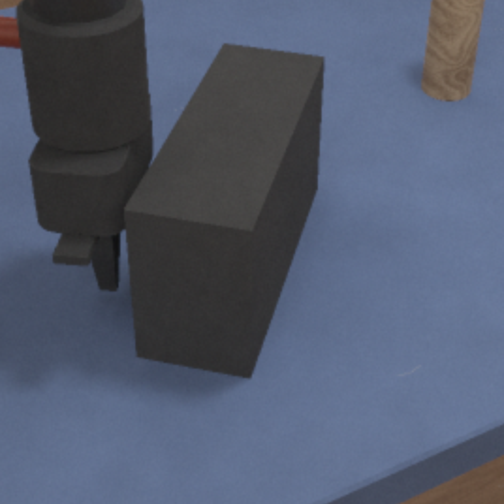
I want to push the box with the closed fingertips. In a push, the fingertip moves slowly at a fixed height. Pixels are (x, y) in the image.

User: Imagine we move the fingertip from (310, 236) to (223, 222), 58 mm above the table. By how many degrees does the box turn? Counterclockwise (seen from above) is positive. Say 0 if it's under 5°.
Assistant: -20
